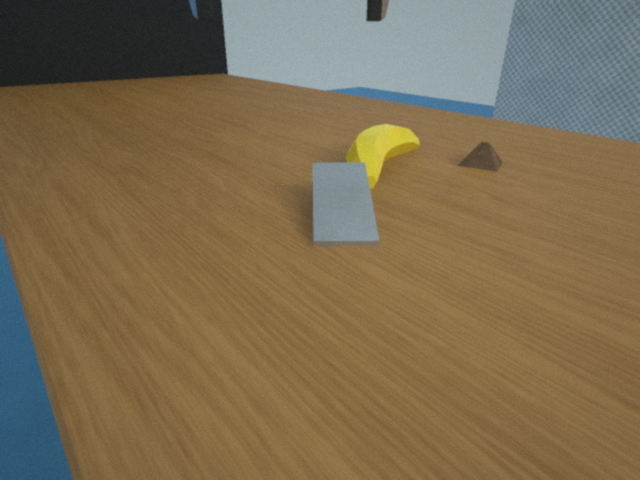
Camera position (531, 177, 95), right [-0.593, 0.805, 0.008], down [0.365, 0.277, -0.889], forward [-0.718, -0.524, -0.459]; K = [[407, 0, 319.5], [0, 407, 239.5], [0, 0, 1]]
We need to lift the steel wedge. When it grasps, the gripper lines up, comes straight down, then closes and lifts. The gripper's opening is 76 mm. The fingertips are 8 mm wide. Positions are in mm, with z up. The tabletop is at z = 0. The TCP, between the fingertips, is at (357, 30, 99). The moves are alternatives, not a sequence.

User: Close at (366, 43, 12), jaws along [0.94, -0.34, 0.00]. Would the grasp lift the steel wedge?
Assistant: No

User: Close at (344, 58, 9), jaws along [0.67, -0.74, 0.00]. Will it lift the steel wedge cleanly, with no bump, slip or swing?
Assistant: Yes.

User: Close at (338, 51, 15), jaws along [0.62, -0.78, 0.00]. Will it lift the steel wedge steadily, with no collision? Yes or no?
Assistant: Yes

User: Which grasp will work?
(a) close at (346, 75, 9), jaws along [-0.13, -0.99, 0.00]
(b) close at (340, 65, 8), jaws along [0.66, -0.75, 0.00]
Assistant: (b)

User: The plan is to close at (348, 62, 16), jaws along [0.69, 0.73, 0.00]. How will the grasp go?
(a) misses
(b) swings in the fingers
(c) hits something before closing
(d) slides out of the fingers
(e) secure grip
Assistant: d

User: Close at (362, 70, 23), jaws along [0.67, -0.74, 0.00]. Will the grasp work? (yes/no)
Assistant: no

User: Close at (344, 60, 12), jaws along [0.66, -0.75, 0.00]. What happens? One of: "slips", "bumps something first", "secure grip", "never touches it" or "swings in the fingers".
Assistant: secure grip

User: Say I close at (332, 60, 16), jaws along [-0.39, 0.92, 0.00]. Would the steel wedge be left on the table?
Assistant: No

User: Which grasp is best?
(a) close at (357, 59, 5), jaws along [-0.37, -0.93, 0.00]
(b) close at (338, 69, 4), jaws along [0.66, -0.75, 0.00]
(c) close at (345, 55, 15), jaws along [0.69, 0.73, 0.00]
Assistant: (b)
